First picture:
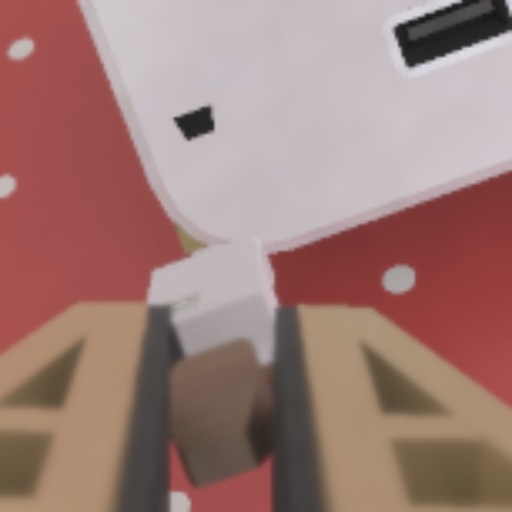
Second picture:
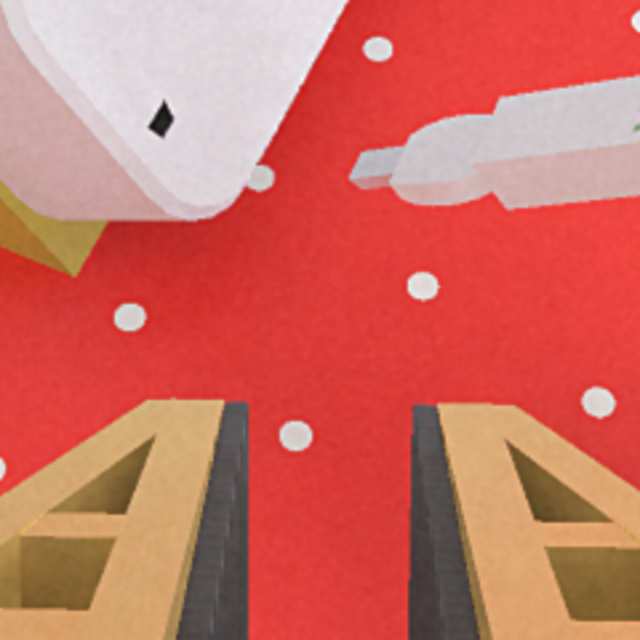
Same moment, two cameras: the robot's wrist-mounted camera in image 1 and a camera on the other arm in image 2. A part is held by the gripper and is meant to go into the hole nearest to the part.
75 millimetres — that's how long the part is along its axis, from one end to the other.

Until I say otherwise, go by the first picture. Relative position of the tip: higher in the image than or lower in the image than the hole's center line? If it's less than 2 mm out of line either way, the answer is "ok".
Lower

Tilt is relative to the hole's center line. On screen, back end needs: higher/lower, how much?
Lower, 5°

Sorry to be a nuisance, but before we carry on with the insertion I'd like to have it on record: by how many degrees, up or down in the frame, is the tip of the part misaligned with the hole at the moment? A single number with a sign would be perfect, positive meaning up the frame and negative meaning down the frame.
-5°

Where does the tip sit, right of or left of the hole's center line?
Right

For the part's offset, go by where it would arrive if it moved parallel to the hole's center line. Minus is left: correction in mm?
-3 mm
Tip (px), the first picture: (216, 256)
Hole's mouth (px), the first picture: (196, 123)
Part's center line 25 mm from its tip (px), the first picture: (217, 302)
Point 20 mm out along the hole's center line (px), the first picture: (192, 158)
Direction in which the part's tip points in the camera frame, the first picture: [0.04, -0.09, 1.00]
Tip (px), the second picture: (360, 172)
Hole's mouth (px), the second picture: (162, 121)
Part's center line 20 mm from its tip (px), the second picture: (501, 153)
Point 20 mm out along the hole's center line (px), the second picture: (288, 115)
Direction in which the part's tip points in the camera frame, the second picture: [-0.71, 0.08, 0.70]
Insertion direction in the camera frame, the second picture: [-0.74, 0.00, 0.68]
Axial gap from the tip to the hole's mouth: 25 mm
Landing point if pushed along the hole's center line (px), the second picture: (200, 175)
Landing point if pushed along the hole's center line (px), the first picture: (218, 201)
